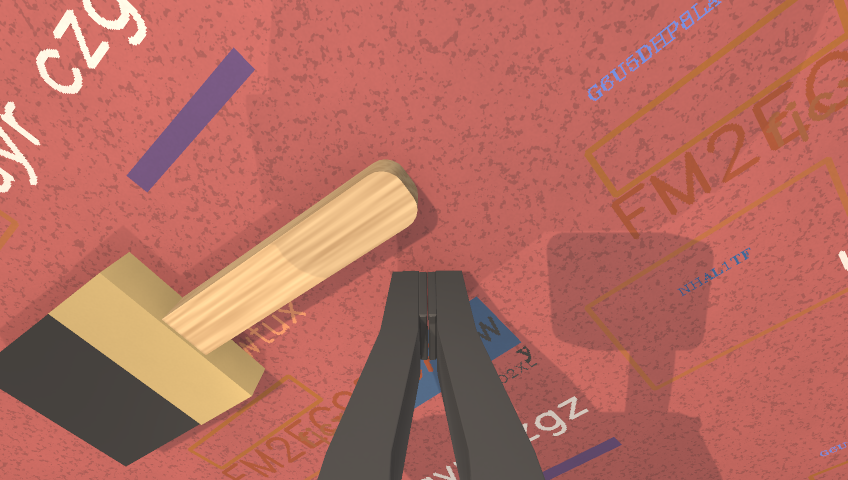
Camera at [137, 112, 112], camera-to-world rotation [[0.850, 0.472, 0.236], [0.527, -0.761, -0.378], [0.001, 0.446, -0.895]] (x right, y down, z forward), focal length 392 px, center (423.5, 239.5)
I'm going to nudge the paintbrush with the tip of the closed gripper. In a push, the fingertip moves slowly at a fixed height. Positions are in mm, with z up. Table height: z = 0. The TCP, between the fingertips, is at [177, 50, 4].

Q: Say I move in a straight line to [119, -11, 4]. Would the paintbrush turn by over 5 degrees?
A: No
